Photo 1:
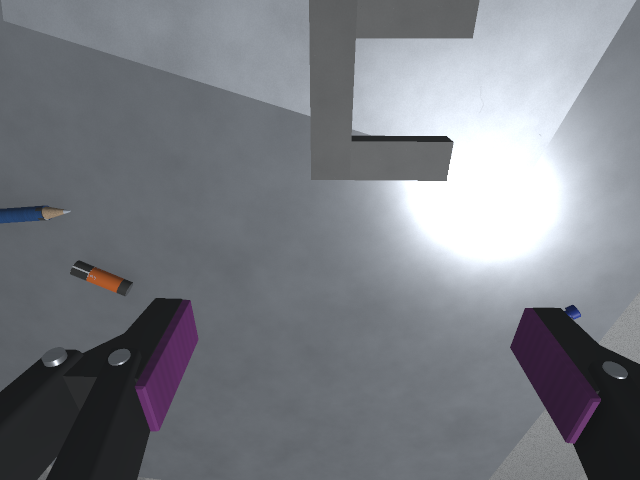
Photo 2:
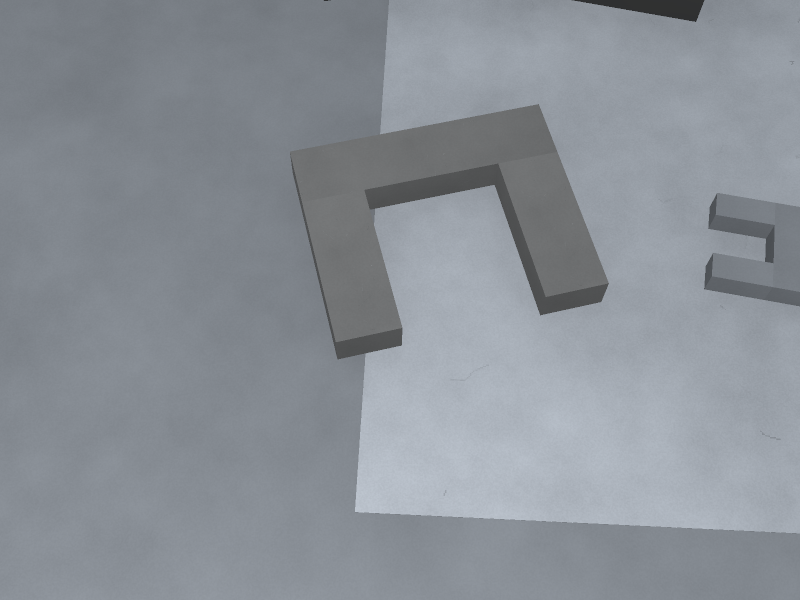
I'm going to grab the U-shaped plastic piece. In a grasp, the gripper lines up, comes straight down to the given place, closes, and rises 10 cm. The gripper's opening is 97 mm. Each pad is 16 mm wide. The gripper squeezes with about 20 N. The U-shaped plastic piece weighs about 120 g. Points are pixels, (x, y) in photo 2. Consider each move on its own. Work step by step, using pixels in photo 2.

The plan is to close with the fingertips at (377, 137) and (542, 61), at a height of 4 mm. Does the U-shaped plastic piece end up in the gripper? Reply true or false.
Way in: a finger hits the U-shaped plastic piece at (378, 135).
Answer: false

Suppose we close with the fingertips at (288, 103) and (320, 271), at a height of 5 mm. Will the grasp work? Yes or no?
Way in: a finger hits the U-shaped plastic piece at (315, 258).
Answer: No

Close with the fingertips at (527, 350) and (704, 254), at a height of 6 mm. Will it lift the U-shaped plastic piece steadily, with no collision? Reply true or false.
Way in: a finger hits the wrench at (714, 253).
Answer: false
